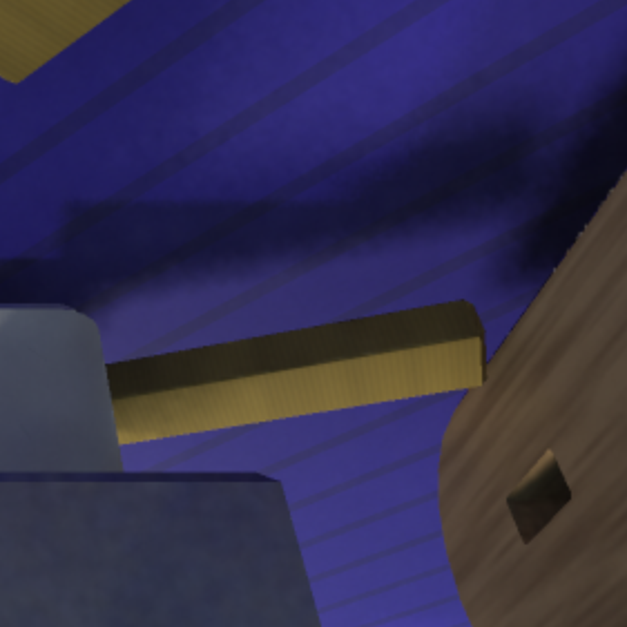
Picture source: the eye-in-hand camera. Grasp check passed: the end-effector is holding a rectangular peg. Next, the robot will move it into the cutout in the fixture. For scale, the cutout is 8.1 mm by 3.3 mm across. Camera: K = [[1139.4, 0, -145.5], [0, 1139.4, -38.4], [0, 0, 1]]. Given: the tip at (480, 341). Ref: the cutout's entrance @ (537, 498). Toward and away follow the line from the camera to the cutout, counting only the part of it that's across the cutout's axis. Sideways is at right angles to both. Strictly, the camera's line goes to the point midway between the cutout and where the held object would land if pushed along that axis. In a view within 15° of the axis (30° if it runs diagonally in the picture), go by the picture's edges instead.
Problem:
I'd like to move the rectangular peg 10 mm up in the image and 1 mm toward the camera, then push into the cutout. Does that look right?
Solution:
Not yet. That move goes the wrong way. Swing the rectangular peg's back end 9 degrees up in the image and 19 degrees toward the camera, pivoting on its tip. Shift the rectangular peg 10 mm down in the image and 1 mm toward the camera. Then slide it straight in.
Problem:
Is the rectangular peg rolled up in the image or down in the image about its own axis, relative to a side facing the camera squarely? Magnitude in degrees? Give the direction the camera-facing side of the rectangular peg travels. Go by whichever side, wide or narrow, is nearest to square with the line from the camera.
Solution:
Up, 27 degrees
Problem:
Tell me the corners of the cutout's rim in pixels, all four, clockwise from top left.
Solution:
(550, 447), (573, 496), (525, 546), (505, 499)
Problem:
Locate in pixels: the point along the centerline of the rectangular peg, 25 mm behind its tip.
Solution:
(142, 400)
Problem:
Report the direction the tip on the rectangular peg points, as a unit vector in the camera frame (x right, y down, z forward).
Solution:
[0.93, -0.27, -0.24]
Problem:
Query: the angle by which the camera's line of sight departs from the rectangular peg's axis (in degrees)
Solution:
81 degrees
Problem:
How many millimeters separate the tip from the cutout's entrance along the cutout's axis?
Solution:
1 mm
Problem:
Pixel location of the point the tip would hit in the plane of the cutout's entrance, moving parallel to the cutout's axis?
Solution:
(500, 341)
